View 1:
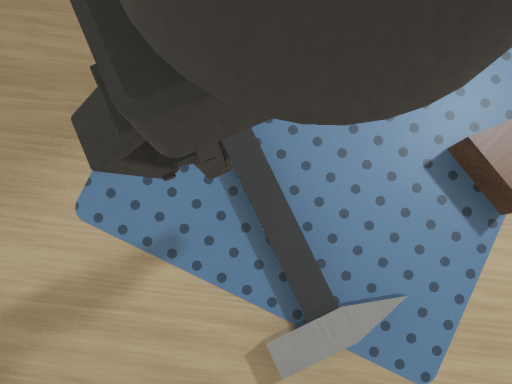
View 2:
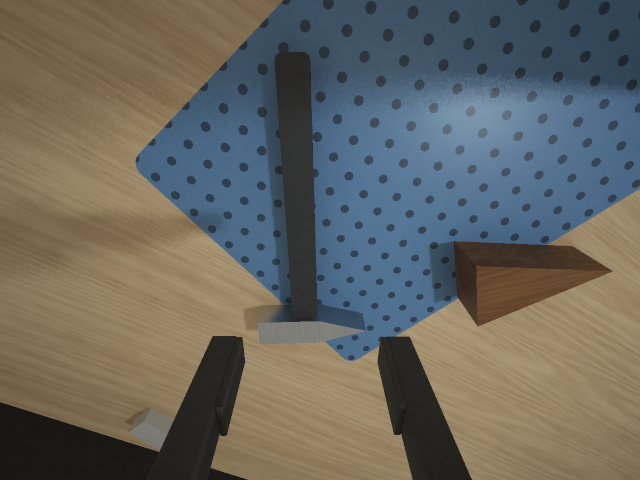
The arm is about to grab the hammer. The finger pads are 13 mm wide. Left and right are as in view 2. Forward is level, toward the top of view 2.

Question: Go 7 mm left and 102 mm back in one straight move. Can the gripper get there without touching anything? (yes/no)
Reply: yes
